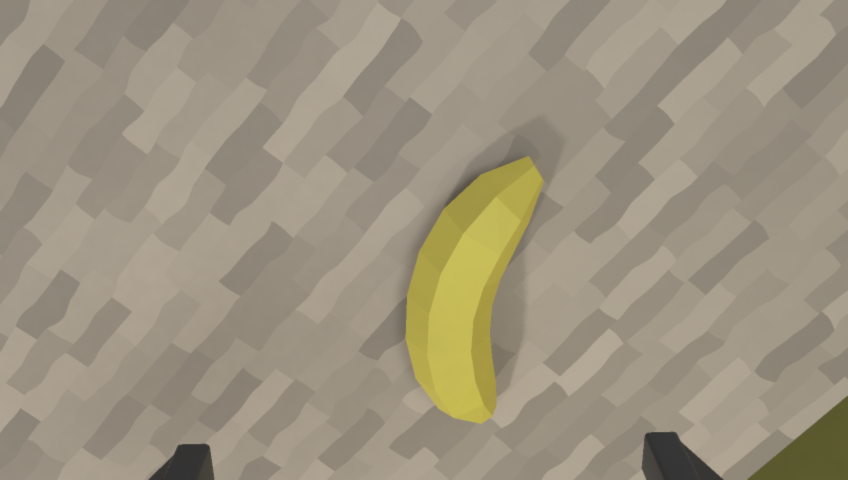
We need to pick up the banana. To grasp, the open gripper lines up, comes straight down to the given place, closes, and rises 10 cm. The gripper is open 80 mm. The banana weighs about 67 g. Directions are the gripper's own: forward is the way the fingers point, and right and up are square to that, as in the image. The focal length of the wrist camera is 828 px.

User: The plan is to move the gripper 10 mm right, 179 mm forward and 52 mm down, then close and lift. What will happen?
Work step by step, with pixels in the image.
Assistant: Open fingertips: [351, 296] and [546, 291]
Their height above the table: 5 mm
Way in: clear.
The fingers overlap it by 25 mm from their tips.
Width at the pads: 35 mm
Once gripped, the pads press on it about 10° from head-on.
Weight: about 67 g
Center of mass: [463, 301], 3 mm horizontally from the middle of where it's gripped
The pads can hold that.
Answer: It's held firmly, and lifts cleanly.

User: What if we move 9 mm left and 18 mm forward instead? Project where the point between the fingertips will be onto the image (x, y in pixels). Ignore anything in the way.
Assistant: [381, 404]
